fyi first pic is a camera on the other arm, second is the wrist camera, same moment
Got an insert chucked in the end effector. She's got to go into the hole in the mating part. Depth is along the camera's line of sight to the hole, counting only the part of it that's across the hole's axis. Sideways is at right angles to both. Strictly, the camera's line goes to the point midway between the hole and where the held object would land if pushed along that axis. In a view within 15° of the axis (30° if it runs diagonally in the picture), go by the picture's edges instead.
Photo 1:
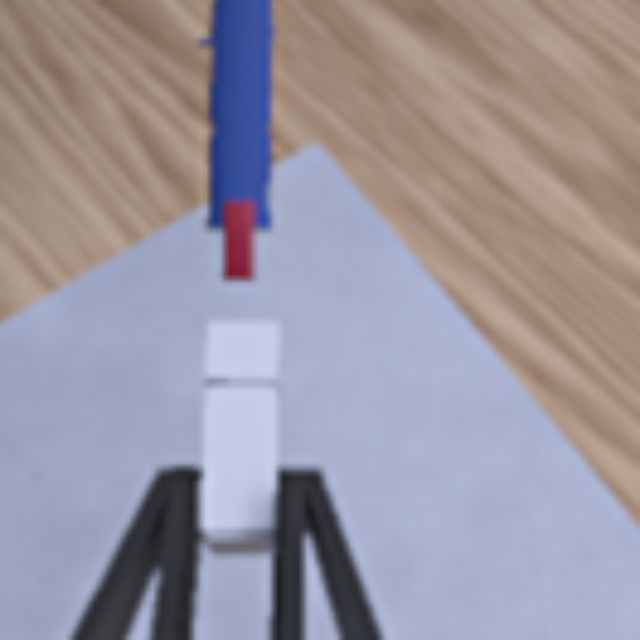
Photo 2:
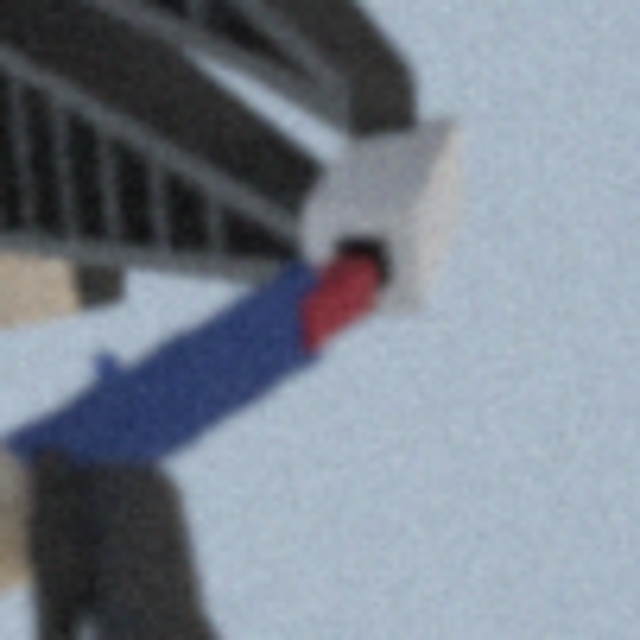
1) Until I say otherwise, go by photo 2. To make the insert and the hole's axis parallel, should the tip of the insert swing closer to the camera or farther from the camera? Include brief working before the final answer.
Tip at [352, 284]
30 mm back along its center line: [91, 447]
If it were straight, that would be at [262, 462]
The difference has a component of 78.7 px farther from the camera
At about 16.07 px/mm, that's 78.7 / 16.07 = 4.9 mm
Its rear end leans asin(4.9 / 30) = 9° that way, so its tip points closer to the camera
Answer: Farther
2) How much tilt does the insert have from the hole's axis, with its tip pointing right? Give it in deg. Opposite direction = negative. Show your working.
Tip at [352, 284]
30 mm back along its center line: [91, 447]
If it were straight, that would be at [262, 462]
The difference has a component of 160.6 px left
At about 17.96 px/mm, that's 160.6 / 17.96 = 8.9 mm
Its rear end leans asin(8.9 / 30) = 17° that way, so its tip points right
Answer: 17
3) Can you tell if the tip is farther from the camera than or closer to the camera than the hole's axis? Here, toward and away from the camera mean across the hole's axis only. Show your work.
Photo 2: tip at [352, 284], hole at [362, 263]
Photo 1: tip at [238, 280], hole at [244, 335]
Let g be the gap along the axis, d the offset away from photo 2's camera, and s the offset to the right in photo 2
s ≈ 0.1 mm
In photo 2 it looks 1.5 mm out along the axis: 0.36 g + 0.93 d = 1.5
In photo 1 it looks 6.2 mm out along the axis: 0.92 g + 0.21 d - 0.33 s = 6.2
Solving: g = 7.0 mm, d = -1.1 mm
Answer: Closer
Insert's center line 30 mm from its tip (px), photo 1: [241, 21]
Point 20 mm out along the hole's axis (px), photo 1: [249, 176]
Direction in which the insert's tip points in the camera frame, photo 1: [0.00, 1.00, -0.02]
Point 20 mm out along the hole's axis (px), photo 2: [308, 368]
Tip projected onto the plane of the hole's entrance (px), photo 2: [370, 250]
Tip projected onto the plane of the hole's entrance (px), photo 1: [236, 337]
